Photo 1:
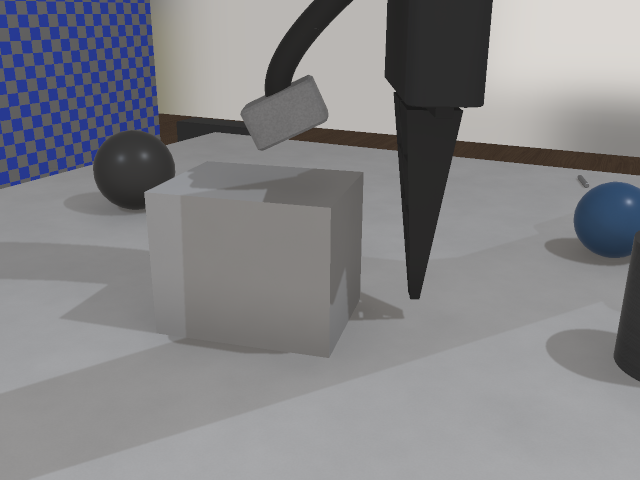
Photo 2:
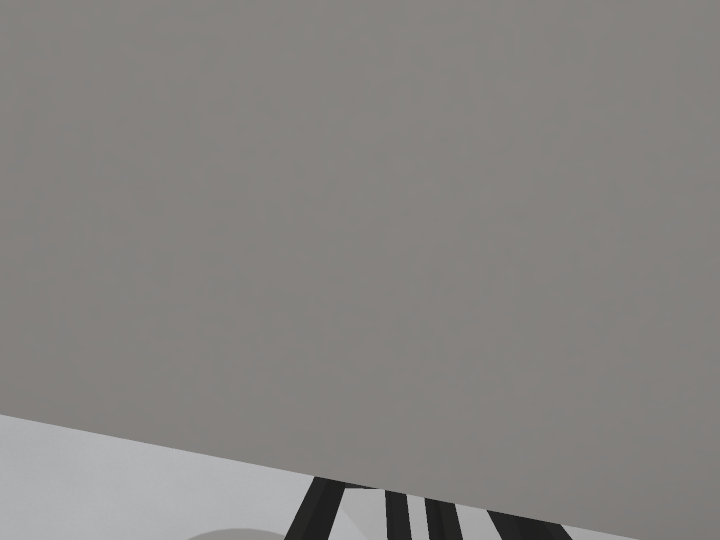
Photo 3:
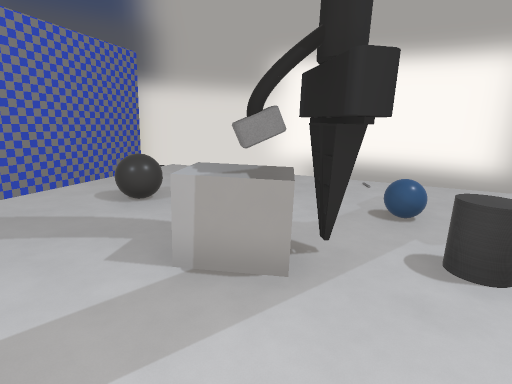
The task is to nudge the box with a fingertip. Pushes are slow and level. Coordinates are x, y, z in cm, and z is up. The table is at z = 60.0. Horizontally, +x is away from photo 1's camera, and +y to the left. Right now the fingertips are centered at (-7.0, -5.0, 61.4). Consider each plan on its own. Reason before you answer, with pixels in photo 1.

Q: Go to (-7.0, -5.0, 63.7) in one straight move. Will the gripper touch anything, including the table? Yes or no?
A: Path of the gripper's tip: (413, 295) to (415, 260)
Height above the table: 1.4 cm to 3.7 cm
Nothing is in the way.
Answer: No

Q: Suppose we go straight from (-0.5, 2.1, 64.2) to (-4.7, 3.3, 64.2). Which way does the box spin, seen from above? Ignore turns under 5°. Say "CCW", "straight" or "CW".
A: Center of mass: (262, 250)
Path: (297, 217) to (276, 237)
Looking along the push, its line passes 0.1 cm left of the center of mass.
That leaves almost no lever to turn it.
Answer: straight

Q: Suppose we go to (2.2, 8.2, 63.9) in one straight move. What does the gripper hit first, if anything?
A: Path of the gripper's tip: (413, 295) to (214, 210)
Height above the table: 1.4 cm to 3.9 cm
After 2.7 cm, a finger hits the box at (363, 171).
Answer: The box

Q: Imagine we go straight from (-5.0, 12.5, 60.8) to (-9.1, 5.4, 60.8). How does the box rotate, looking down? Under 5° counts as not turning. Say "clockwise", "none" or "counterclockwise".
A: Center of mass: (262, 250)
Path: (131, 289) to (235, 319)
Looking along the push, its line passes 2.6 cm right of the center of mass.
Pushing on the right turns it counterclockwise.
Answer: counterclockwise

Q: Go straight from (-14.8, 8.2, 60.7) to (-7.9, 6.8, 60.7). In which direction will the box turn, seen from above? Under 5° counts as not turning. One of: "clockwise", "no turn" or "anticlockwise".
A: Center of mass: (262, 250)
Path: (165, 372) to (214, 310)
Looking along the push, its line passes 2.6 cm left of the center of mass.
Pushing on the left turns it clockwise.
Answer: clockwise
